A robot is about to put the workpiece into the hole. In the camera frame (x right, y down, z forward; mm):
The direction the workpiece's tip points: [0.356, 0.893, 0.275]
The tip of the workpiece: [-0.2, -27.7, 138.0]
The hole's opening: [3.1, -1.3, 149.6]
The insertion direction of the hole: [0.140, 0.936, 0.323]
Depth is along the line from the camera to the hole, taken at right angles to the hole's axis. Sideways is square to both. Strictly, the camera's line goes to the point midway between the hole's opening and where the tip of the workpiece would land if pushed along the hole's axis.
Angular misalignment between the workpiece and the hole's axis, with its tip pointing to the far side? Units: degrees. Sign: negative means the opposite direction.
-2

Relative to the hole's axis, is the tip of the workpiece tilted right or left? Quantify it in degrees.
Right, 13°

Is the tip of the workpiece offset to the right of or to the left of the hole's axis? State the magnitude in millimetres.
Right, 0.7 mm

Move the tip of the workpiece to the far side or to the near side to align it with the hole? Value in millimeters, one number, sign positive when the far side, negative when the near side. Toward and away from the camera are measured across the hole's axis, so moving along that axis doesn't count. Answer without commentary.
2.4
